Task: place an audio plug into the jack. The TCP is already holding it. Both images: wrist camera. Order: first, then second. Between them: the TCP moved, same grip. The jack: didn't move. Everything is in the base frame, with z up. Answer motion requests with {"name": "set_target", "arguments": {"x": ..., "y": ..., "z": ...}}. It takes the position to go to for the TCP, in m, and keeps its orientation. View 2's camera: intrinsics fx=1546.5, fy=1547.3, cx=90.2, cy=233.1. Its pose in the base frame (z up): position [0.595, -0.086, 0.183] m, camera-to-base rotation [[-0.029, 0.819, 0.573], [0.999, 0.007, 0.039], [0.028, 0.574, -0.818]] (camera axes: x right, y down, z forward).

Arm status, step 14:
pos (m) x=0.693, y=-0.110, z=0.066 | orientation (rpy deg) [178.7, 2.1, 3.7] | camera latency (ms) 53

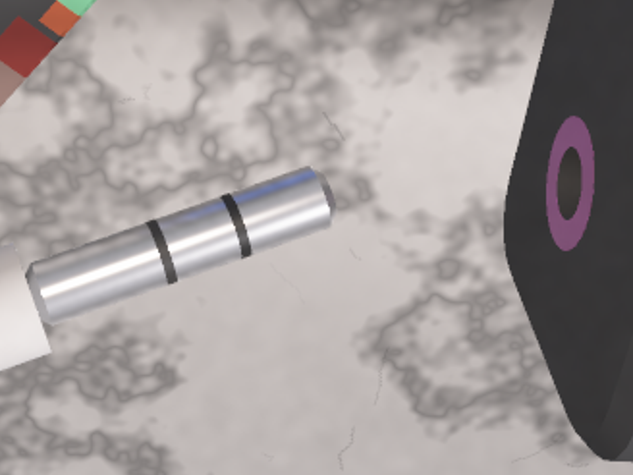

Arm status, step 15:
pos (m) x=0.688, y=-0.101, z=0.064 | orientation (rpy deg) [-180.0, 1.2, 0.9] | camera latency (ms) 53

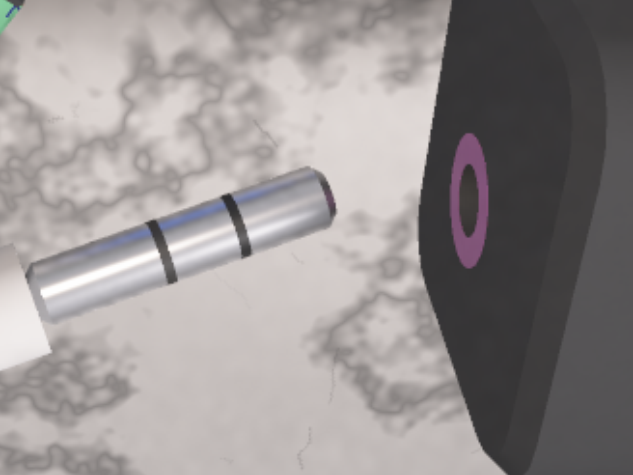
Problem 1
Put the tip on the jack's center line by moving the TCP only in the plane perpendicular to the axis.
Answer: {"name": "set_target", "arguments": {"x": 0.687, "y": -0.101, "z": 0.067}}

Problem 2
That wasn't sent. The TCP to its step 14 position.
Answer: {"name": "set_target", "arguments": {"x": 0.693, "y": -0.110, "z": 0.066}}

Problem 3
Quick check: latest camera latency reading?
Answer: 53 ms
